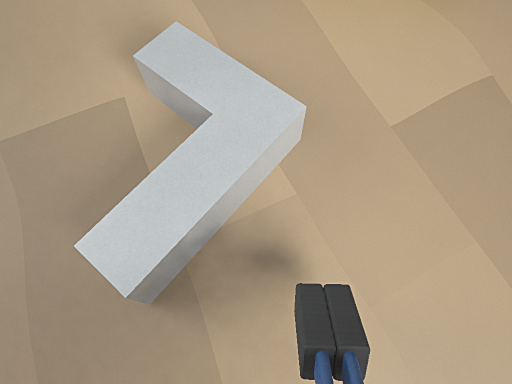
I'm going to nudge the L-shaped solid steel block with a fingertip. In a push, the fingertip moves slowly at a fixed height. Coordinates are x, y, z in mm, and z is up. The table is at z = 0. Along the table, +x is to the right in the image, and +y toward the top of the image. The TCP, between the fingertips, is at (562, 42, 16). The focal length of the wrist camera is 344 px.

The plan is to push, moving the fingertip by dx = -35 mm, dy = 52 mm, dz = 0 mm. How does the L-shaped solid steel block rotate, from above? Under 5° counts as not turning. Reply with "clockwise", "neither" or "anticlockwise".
neither

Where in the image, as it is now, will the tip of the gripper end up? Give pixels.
(220, 158)

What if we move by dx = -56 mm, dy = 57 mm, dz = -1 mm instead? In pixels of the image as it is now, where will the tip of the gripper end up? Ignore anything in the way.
(169, 149)

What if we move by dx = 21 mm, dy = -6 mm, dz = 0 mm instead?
(388, 319)
